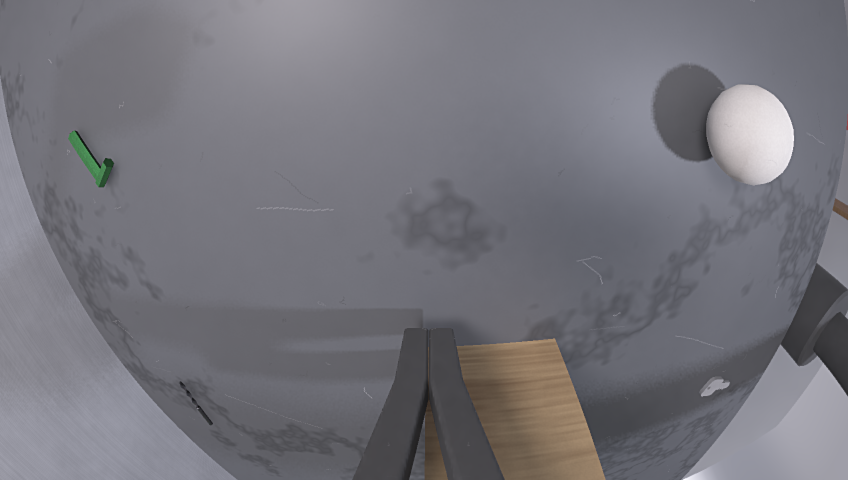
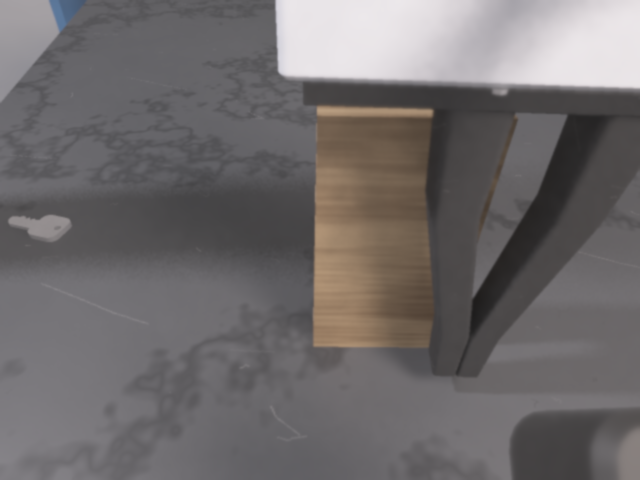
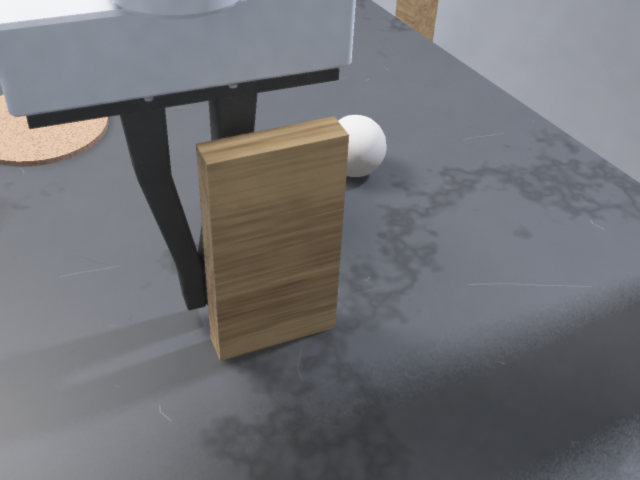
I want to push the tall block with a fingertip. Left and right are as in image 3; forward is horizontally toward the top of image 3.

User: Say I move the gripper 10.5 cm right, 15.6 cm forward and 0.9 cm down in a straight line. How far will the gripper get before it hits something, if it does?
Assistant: About 12.4 cm
